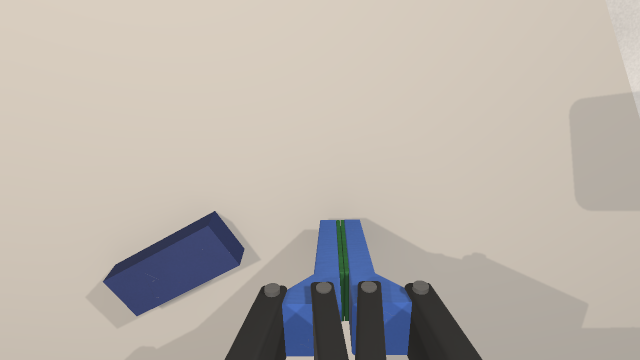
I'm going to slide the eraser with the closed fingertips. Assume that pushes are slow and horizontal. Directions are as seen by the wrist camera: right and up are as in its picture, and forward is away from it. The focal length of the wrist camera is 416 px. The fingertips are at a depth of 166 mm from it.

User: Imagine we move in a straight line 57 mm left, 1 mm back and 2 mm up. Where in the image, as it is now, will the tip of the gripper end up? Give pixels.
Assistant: (196, 238)

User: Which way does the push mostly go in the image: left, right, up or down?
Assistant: left

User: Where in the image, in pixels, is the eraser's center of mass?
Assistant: (175, 264)

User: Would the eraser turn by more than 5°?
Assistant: Yes
